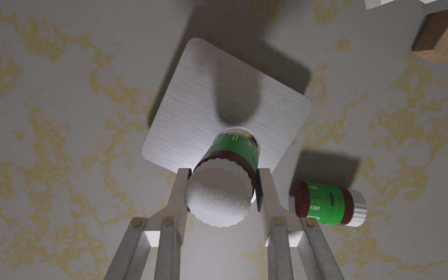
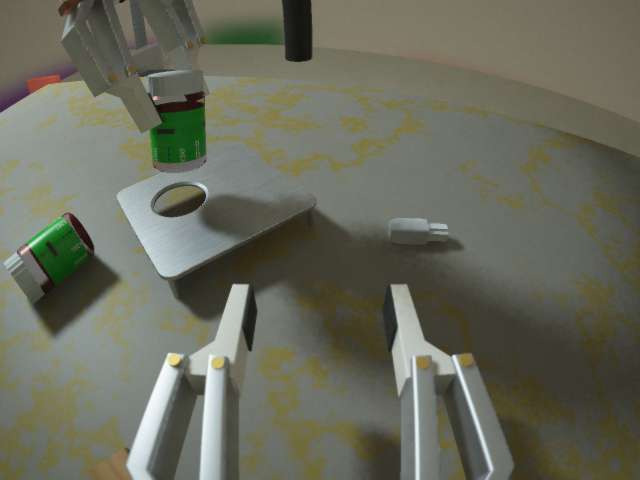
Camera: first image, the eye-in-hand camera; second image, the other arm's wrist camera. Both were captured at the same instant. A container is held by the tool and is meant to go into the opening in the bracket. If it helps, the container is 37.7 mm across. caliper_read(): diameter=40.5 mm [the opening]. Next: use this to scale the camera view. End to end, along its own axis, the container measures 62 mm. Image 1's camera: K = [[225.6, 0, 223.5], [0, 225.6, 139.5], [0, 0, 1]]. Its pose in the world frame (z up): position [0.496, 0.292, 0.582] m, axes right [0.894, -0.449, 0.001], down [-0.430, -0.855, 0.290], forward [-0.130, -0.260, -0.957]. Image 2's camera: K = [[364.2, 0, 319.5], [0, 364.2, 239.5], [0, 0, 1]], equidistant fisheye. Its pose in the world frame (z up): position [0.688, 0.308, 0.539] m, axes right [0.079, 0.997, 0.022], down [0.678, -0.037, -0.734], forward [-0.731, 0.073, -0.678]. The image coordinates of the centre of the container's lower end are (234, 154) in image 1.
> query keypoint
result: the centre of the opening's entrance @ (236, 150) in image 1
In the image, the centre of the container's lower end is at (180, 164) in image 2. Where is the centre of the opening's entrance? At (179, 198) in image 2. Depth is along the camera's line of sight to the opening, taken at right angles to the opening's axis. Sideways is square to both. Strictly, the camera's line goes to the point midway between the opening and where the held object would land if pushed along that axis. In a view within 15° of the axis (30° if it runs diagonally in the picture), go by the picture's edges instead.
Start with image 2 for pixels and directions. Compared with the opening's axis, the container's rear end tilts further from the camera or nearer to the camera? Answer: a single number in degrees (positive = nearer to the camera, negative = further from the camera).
-9
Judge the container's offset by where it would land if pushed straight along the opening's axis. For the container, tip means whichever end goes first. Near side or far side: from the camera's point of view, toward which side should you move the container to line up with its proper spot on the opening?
Far side
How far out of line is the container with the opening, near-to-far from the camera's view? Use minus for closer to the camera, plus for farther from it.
-2.9 mm
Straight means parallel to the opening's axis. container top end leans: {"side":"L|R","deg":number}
{"side":"R","deg":7}
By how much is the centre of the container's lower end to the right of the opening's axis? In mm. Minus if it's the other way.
+6.2
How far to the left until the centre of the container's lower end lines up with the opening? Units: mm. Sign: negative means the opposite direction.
+6.2
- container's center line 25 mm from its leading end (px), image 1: (229, 168)
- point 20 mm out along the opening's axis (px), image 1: (237, 158)
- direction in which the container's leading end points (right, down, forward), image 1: [0.20, -0.31, 0.93]
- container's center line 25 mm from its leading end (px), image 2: (177, 128)
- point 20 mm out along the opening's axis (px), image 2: (173, 175)
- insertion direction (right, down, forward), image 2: [-0.02, 0.73, 0.68]
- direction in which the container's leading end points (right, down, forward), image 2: [-0.08, 0.85, 0.52]
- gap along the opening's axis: 28.9 mm
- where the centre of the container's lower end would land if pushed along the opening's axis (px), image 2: (187, 198)
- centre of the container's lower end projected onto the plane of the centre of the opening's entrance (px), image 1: (233, 143)
